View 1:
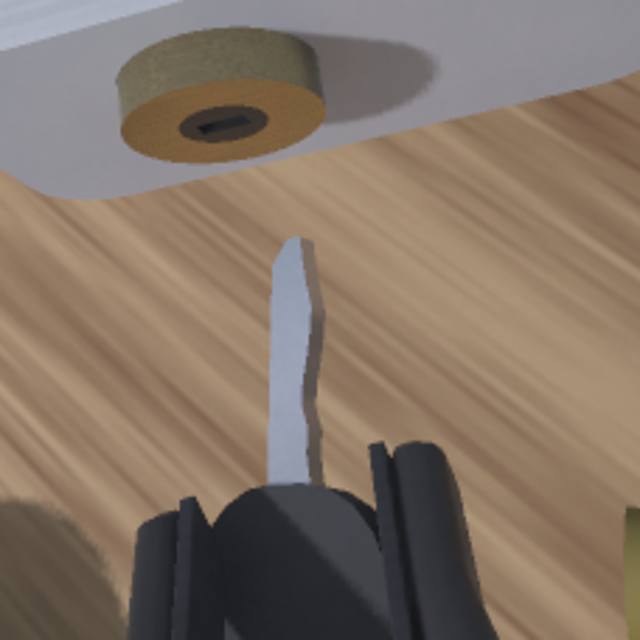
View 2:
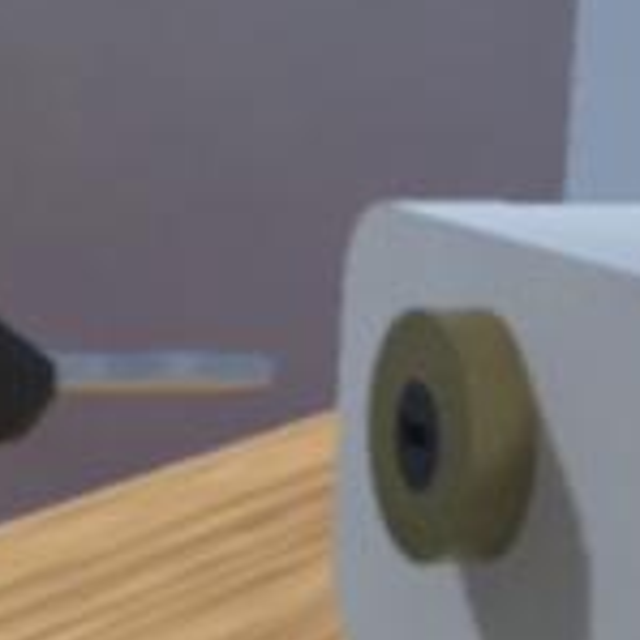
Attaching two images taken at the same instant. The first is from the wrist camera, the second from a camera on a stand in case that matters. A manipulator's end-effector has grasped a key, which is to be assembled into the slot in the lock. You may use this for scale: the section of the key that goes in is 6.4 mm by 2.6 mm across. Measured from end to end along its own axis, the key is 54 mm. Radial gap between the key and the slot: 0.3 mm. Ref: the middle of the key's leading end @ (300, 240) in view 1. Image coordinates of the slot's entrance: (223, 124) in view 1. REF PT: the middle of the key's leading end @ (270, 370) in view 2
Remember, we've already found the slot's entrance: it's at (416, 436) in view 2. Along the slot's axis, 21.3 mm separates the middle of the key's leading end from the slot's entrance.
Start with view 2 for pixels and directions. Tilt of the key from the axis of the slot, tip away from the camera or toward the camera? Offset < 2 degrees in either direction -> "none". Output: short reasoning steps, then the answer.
If it were straight, the key would be seen about 70° from end-on
It's seen about 79° from end-on
Its rear end leans 79 - 70 = 9° away from the camera, so its tip points toward the camera
Answer: Toward

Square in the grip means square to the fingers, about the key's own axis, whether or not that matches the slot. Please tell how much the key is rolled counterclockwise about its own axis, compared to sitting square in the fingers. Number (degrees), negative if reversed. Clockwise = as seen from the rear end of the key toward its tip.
25

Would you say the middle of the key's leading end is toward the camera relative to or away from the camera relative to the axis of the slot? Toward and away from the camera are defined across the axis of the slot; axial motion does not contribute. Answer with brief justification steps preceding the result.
View 2: tip at (270, 370), slot at (416, 436)
View 1: tip at (300, 240), slot at (223, 124)
Let g be the gap along the axis, d the offset away from view 2's camera, and s the offset downward in view 2
s ≈ -7.4 mm
In view 2 it looks 14.3 mm out along the axis: 0.92 g + 0.4 d + 0.01 s = 14.3
In view 1 it looks 7.5 mm across the axis (right is positive): -0.87 d + 0.49 s = 7.5
Solving: g = 21.2 mm, d = -12.8 mm
Answer: Toward

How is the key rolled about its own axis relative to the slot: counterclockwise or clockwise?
Counterclockwise

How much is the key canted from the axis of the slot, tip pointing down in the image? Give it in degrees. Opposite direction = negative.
1

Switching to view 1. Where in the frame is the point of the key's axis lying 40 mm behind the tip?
(295, 621)

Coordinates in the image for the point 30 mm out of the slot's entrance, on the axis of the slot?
(249, 347)

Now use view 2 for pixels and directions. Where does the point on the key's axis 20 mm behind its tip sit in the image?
(69, 370)

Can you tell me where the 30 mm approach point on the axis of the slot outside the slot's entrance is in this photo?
(151, 445)

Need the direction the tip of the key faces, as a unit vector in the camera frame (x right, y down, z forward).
[0.97, -0.01, 0.25]

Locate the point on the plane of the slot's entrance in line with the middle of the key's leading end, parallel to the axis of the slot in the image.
(464, 366)

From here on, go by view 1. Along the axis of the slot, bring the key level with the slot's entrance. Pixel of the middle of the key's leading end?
(277, 78)

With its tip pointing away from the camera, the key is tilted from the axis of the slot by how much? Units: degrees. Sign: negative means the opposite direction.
-3

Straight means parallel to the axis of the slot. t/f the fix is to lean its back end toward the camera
true
